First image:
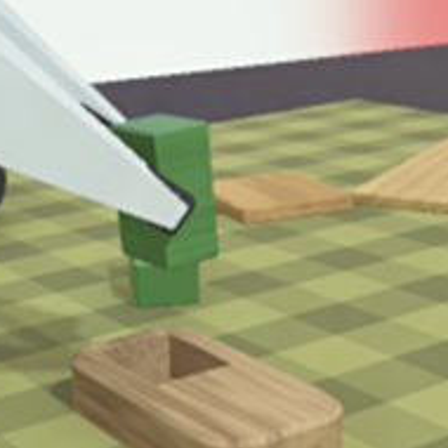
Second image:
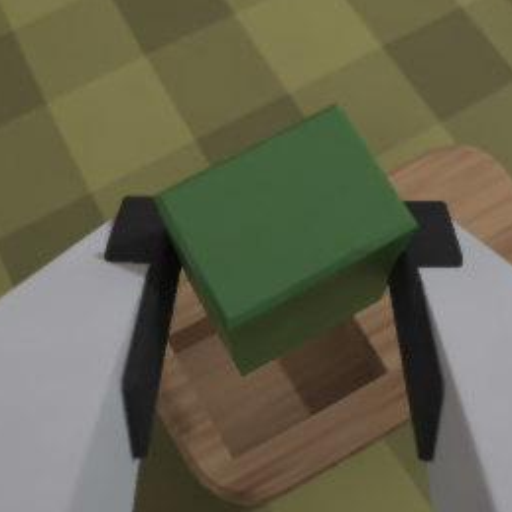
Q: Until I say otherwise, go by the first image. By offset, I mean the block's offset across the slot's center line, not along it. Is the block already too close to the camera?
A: Yes
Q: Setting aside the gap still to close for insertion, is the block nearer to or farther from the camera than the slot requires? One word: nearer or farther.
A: nearer
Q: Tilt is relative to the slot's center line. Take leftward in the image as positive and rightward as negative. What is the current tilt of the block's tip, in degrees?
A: -4.0°
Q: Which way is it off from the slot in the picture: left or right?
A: Right
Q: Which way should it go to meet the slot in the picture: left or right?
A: Left
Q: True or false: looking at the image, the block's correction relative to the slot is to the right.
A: False
